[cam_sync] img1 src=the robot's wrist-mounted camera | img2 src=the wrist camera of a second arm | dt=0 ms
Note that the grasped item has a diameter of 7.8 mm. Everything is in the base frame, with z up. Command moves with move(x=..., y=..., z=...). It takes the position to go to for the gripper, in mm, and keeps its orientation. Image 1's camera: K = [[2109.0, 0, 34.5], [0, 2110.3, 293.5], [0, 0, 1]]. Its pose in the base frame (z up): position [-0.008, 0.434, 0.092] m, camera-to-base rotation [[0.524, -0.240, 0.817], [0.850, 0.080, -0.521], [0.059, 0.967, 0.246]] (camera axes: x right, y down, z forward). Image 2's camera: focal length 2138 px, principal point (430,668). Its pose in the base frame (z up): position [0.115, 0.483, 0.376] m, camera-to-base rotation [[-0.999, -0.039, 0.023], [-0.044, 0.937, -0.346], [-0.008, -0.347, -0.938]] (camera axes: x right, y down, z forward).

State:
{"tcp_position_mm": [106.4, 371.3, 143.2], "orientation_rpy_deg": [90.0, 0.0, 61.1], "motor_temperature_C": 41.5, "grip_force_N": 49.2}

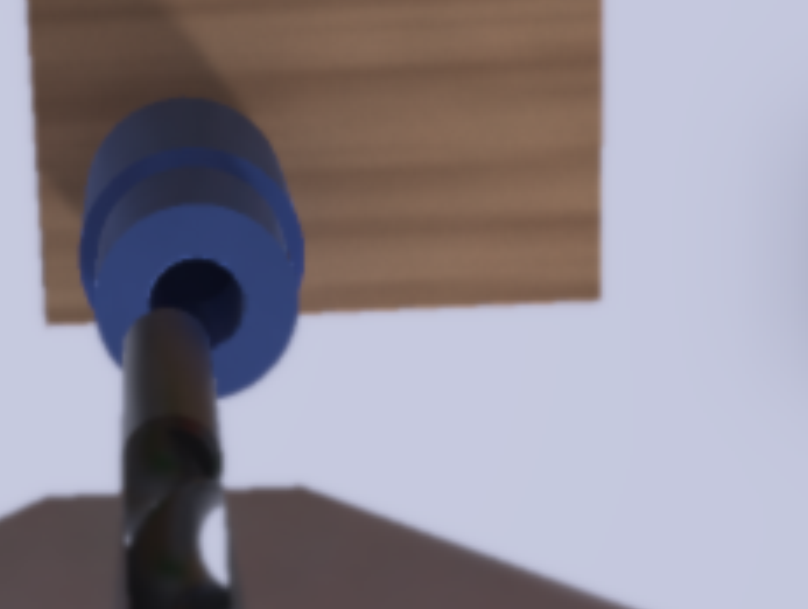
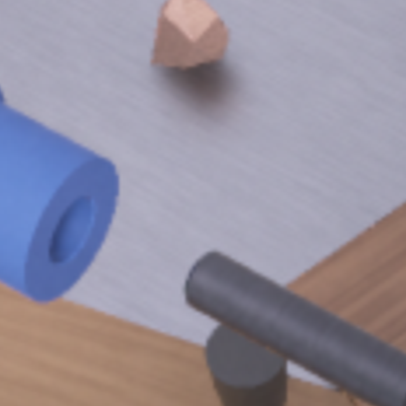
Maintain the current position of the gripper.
move(x=106.4, y=371.3, z=143.2)
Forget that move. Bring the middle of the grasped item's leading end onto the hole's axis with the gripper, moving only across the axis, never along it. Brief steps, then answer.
Now at [106.4, 371.3, 143.2]
Move by [1.5, 2.7, 0.5]
x: 106.4 + 1.5 = 107.9
y: 371.3 + 2.7 = 374.0
z: 143.2 + 0.5 = 143.7
Answer: move(x=107.9, y=374.0, z=143.7)
